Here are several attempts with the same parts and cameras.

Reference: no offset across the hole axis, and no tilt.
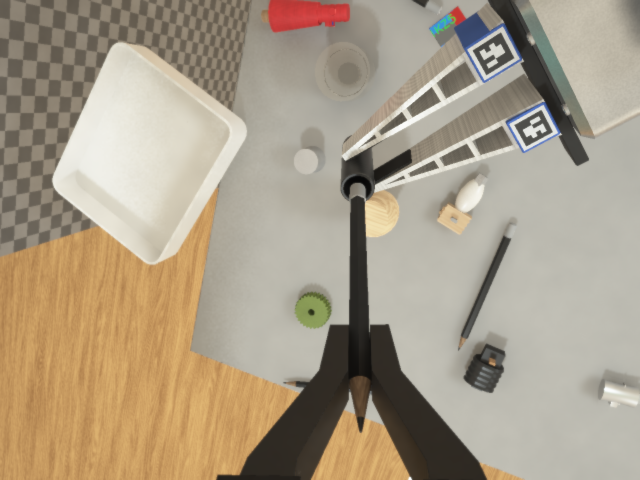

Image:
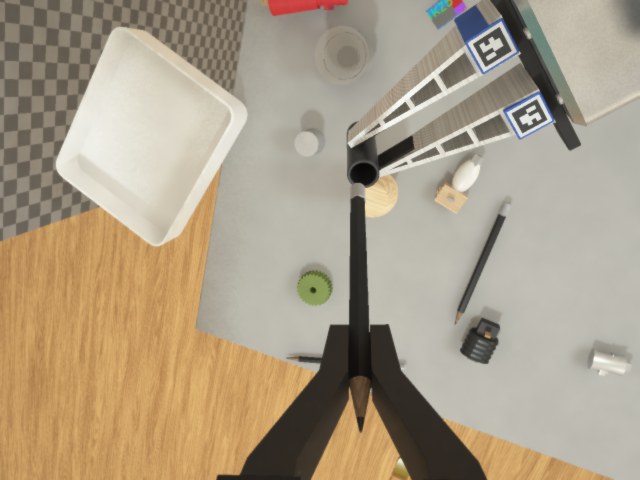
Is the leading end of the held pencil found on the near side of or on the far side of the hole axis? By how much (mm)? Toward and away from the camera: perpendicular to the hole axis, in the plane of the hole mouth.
2 mm to the near side
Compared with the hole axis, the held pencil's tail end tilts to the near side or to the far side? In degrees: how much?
2.7 deg to the near side
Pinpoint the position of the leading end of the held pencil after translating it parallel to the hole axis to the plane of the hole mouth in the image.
x=356, y=171

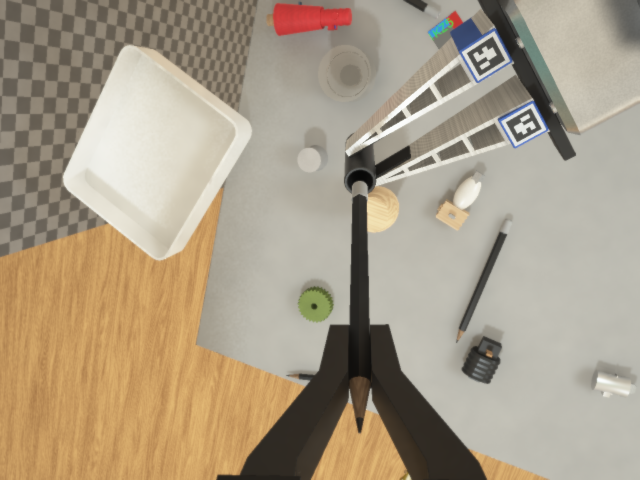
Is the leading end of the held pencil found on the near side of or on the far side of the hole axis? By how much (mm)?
6 mm to the near side
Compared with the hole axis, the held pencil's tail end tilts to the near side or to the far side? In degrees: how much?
0.8 deg to the far side
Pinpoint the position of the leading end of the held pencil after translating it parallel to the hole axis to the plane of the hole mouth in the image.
x=359, y=171

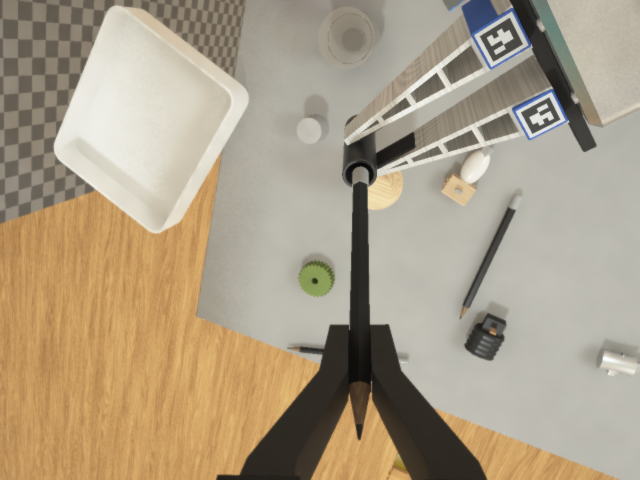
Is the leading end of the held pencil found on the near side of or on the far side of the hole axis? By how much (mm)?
2 mm to the near side
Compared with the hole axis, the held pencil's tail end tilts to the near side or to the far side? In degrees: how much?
0.0 deg
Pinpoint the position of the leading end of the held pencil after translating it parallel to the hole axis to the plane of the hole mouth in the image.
x=360, y=171

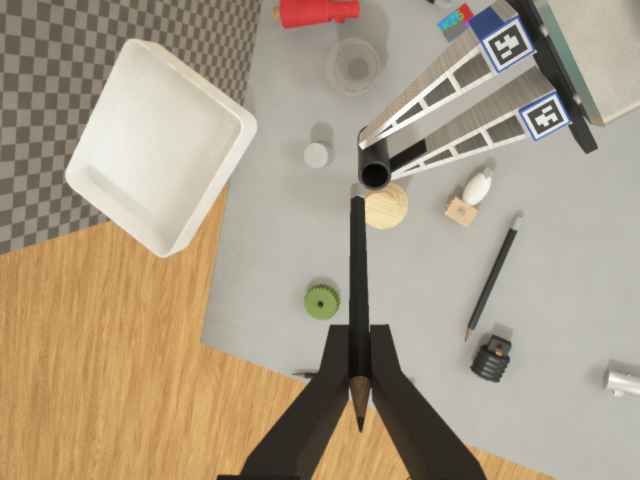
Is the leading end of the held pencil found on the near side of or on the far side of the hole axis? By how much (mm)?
0 mm
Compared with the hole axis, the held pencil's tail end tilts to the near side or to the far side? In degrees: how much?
0.0 deg
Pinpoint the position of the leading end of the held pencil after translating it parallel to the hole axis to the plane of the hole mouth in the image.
x=357, y=177

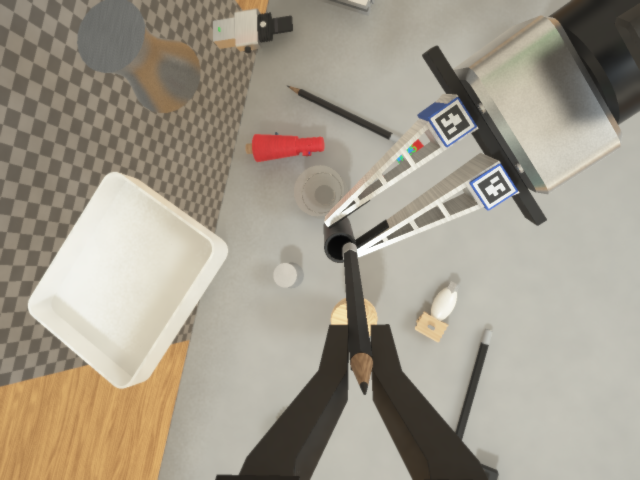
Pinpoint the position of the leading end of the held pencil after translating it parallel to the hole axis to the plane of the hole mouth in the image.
x=349, y=247

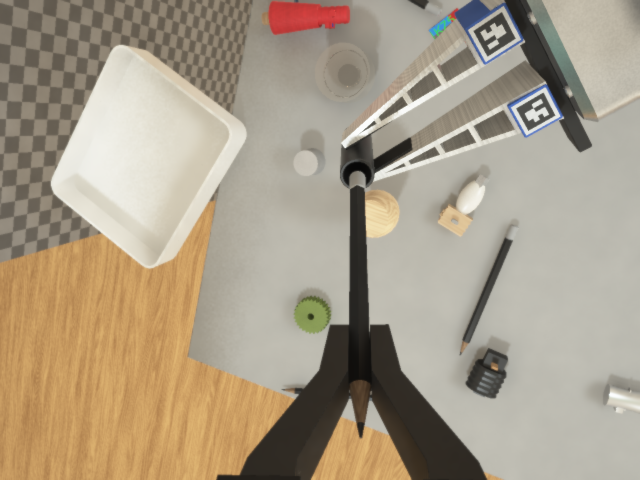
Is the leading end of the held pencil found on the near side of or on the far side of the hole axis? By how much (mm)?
1 mm to the far side
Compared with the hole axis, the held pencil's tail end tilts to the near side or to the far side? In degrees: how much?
5.6 deg to the far side
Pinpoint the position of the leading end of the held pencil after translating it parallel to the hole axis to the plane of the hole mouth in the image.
x=357, y=176

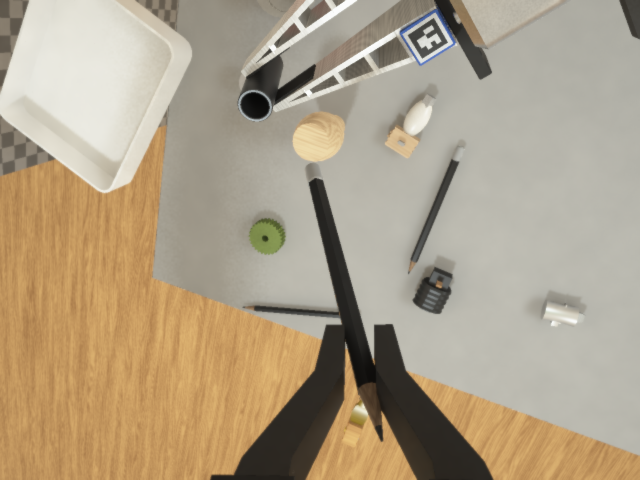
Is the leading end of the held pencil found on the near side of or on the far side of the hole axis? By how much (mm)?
15 mm to the far side
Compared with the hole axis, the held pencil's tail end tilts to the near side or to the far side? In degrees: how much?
3.3 deg to the near side
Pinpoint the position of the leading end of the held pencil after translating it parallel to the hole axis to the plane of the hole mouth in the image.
x=314, y=147
